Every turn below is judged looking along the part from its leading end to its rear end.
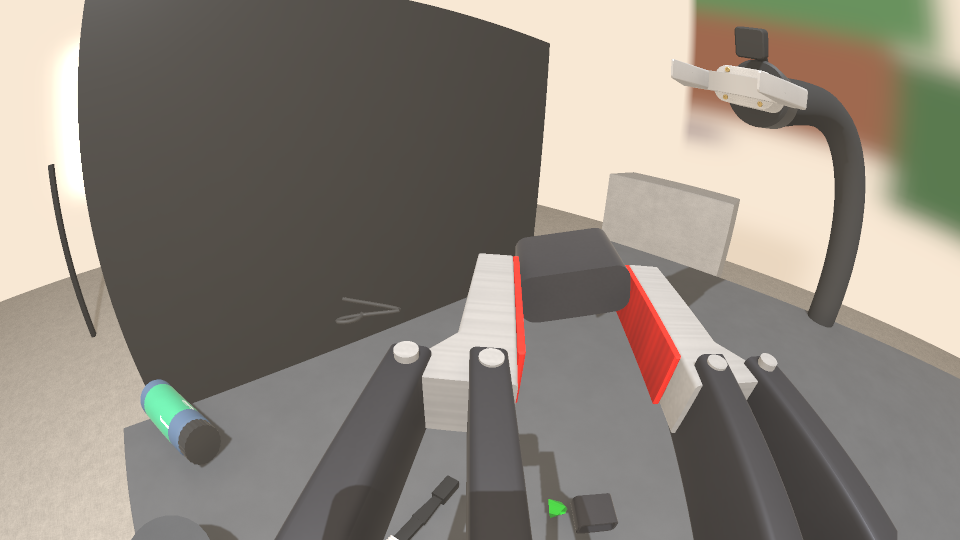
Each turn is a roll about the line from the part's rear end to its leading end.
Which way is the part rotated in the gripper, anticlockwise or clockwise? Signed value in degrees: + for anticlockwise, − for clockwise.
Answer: -13.7

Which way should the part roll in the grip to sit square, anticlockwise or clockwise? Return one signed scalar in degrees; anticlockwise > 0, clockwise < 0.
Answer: 13.7
